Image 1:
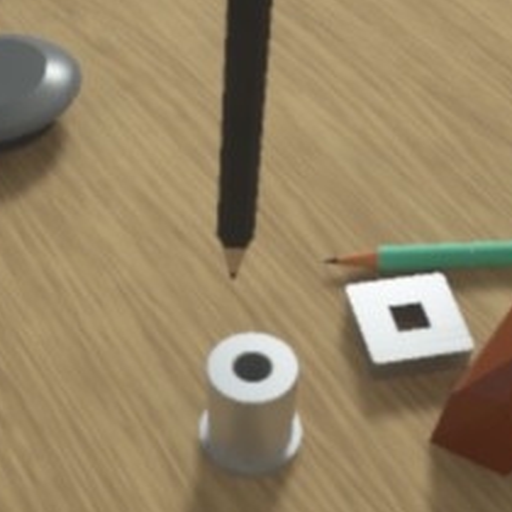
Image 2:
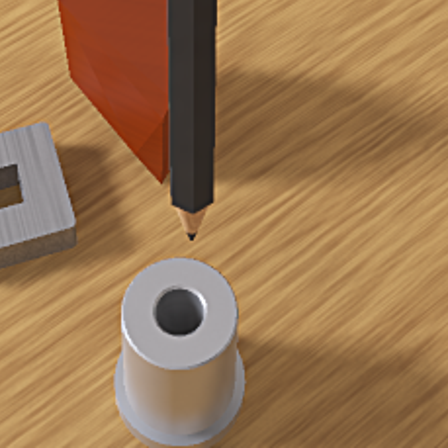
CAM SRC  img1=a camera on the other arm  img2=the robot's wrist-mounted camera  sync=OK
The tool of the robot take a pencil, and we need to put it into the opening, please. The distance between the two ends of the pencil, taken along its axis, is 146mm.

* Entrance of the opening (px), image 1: (252, 366)
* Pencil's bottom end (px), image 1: (232, 278)
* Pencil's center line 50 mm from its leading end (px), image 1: (244, 94)
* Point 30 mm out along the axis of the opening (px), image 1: (255, 279)
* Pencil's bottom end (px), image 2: (191, 238)
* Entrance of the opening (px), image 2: (179, 310)
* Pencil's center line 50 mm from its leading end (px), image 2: (191, 37)
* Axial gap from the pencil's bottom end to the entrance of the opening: 31.8 mm
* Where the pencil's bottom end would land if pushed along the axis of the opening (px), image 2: (190, 335)
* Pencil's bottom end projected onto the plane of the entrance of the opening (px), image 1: (231, 371)
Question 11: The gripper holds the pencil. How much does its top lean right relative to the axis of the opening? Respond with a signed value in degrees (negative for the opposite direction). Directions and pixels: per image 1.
2
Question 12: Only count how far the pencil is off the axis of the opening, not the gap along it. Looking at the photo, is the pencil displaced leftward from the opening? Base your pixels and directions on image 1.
Yes
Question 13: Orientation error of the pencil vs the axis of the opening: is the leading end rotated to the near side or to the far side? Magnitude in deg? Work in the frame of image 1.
0 deg
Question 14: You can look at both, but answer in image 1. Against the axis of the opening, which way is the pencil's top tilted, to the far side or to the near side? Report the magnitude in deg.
0 deg
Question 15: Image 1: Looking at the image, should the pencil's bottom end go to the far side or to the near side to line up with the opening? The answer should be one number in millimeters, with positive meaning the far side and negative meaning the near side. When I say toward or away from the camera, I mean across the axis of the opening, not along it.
1.7
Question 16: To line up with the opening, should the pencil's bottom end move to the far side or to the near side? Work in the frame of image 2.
Far side
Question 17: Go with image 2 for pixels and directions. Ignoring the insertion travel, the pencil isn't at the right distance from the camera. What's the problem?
It's too close to the camera.
